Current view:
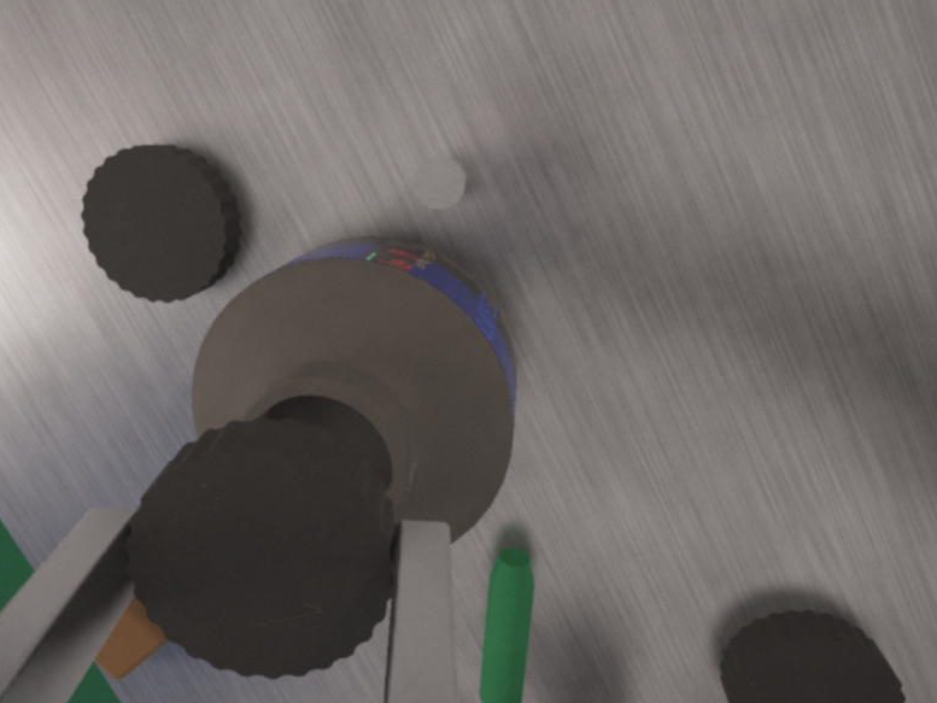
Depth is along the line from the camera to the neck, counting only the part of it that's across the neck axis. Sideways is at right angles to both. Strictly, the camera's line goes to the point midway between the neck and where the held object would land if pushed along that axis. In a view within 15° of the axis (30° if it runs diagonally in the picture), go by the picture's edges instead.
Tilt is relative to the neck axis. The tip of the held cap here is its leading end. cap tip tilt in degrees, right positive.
-7
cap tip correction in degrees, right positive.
7
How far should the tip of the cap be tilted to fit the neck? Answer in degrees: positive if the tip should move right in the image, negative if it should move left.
+7°
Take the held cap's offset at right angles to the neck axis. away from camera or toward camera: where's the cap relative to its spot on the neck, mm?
toward camera, 1.1 mm
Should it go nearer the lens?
No
